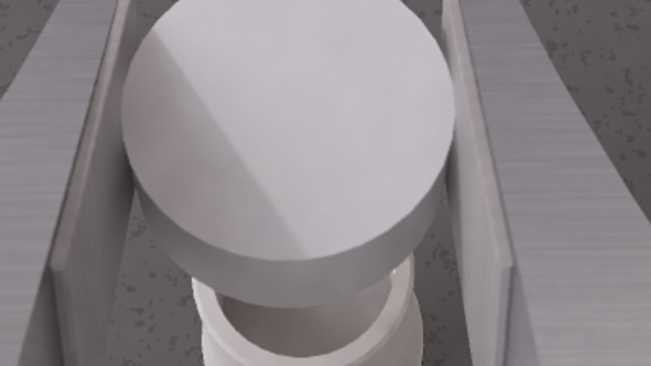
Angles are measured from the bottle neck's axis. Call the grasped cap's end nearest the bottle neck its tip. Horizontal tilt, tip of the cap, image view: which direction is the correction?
Right
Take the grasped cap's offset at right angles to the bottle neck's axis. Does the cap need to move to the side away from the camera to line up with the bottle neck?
No
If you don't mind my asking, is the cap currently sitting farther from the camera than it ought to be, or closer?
farther
